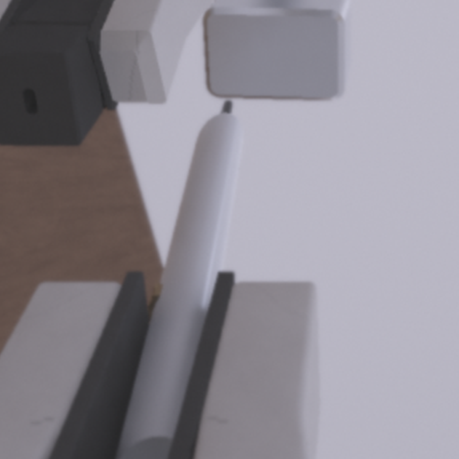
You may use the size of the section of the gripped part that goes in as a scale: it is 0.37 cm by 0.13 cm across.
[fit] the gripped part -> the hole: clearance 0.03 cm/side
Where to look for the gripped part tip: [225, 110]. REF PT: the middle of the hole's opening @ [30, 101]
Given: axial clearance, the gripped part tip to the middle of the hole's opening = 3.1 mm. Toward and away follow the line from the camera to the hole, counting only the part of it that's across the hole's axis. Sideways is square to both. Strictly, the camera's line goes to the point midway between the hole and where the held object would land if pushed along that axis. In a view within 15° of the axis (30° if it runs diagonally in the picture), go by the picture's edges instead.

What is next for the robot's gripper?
Tilt the gripped part's tail end 5° left and 3° to the far side, pivoting on its tip. Twist it 22° counterclockwise, as seen from its tail end. Move the gripped part 23.9 mm left and 16.7 mm to the far side. Then guide it straight in.
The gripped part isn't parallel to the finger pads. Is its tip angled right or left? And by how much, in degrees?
3° left
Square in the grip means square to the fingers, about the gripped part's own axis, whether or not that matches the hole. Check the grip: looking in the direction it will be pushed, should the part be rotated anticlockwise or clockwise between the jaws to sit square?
It should be rotated anticlockwise between the jaws.
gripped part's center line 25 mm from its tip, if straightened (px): [184, 211]
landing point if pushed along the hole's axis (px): [230, 100]
